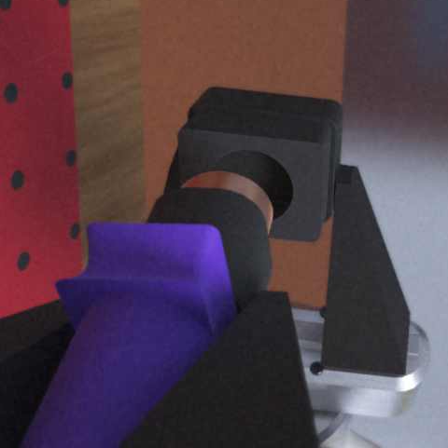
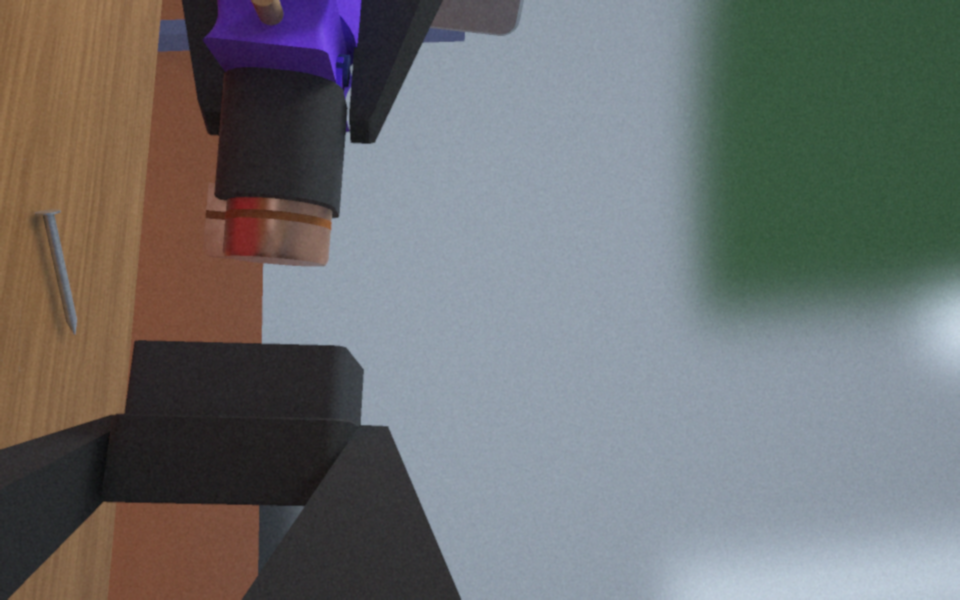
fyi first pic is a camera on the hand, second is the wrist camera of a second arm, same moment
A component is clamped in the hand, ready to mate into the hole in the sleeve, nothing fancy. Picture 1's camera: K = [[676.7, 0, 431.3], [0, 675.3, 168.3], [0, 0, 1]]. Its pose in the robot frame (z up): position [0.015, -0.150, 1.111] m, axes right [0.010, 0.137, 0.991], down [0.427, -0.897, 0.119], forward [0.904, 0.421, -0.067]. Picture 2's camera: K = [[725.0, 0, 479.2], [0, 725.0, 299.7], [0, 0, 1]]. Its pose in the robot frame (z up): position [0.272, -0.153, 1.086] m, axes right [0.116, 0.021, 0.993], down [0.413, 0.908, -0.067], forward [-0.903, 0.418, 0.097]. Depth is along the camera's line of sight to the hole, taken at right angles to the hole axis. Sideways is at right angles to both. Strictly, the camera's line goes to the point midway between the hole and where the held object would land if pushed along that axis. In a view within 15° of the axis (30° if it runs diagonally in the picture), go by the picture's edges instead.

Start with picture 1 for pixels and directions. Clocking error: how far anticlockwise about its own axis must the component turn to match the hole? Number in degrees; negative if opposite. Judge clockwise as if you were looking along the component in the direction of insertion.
-4.6
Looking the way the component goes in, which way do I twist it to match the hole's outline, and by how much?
Clockwise, 4.6°
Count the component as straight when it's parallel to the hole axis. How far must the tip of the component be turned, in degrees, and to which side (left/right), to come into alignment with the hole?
7.1 degrees, right
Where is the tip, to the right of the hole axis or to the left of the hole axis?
left
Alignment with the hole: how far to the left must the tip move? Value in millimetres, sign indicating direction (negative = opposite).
-2.9
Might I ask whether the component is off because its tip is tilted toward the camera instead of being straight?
Yes
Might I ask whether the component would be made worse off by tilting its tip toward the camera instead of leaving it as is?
Yes
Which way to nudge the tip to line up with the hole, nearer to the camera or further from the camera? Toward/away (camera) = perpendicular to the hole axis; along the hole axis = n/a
further
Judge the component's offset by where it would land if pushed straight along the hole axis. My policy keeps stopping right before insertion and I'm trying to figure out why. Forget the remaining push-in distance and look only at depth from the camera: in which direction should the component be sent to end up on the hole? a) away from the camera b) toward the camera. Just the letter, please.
a
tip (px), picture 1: (226, 205)
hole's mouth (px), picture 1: (251, 187)
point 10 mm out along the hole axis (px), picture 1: (240, 209)
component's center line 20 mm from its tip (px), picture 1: (201, 279)
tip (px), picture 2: (276, 261)
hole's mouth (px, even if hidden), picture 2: (260, 357)
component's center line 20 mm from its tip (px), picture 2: (284, 155)
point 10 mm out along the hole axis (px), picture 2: (265, 300)
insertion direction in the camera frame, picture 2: [-0.02, 0.97, -0.24]
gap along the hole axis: 19.1 mm
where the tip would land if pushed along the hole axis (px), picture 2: (266, 362)
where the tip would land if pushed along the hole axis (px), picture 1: (249, 164)
